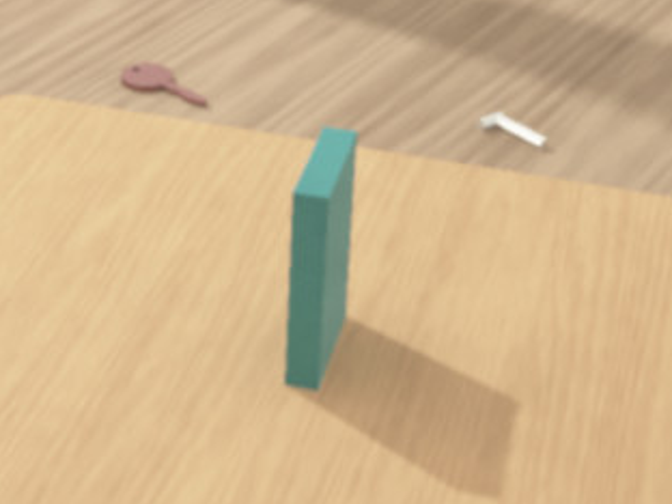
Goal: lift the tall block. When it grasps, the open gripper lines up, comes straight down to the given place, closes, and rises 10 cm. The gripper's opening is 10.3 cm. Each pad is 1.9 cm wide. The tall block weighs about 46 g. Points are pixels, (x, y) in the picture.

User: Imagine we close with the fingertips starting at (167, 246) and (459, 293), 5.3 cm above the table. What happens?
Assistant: It's held firmly, and lifts cleanly.
